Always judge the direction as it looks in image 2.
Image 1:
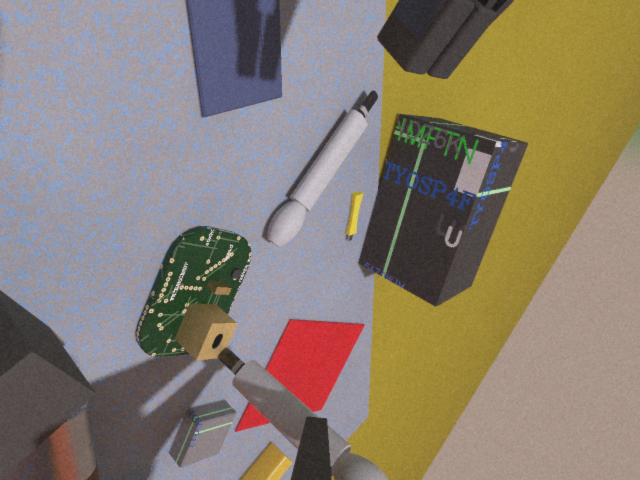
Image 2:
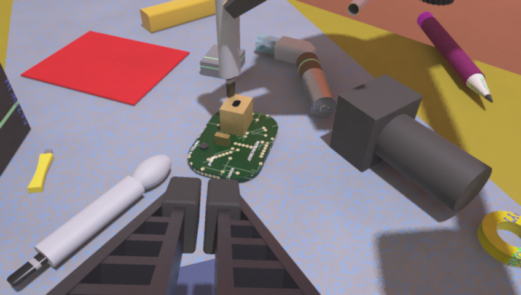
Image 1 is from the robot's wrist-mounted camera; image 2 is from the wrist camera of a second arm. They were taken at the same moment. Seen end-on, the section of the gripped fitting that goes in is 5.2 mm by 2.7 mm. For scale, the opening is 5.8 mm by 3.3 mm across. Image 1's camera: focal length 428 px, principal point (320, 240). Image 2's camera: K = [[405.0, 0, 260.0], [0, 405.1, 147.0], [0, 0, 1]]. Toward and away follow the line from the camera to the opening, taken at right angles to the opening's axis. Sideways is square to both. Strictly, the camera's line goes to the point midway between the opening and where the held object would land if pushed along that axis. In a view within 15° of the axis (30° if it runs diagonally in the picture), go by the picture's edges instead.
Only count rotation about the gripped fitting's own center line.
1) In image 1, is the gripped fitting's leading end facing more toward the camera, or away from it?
away
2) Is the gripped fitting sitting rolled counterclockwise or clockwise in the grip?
counterclockwise
